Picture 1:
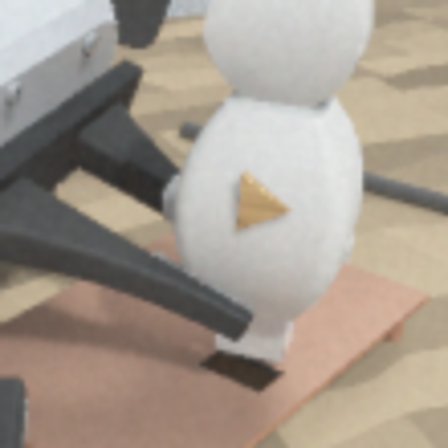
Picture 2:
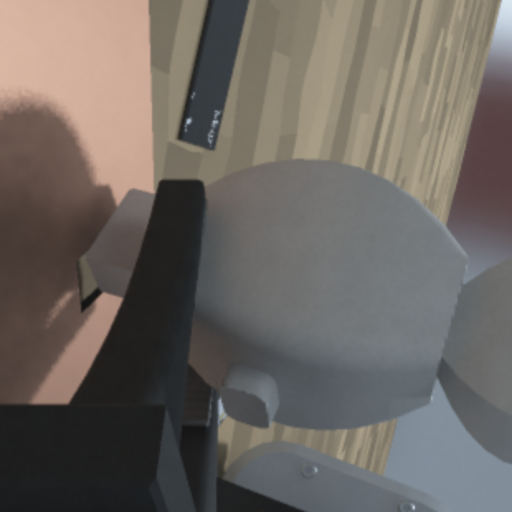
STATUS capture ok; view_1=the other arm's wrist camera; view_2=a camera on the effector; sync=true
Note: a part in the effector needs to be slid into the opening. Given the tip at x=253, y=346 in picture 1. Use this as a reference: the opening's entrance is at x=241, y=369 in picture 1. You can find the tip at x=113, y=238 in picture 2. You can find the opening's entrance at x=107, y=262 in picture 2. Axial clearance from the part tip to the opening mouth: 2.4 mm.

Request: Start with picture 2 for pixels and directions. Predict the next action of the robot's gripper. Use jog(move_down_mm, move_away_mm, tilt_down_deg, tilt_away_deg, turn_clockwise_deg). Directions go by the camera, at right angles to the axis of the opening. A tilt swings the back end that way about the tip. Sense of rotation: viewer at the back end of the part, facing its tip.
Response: jog(4.0, 4.7, 0, 0, 21)

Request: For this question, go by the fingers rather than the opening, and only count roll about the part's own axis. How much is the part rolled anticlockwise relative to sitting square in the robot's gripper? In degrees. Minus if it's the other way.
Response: 4
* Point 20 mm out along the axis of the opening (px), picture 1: x=249, y=288
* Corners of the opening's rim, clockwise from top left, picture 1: x=197, y=364, x=224, y=345, x=285, y=373, x=259, y=393
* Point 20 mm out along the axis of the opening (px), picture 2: x=216, y=293
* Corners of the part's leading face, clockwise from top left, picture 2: x=128, y=189, x=139, y=222, x=98, y=288, x=84, y=256
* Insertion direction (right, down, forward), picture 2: [-0.94, -0.25, 0.22]
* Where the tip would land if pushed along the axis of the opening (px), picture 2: x=100, y=235
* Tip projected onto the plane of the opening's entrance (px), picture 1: x=252, y=355
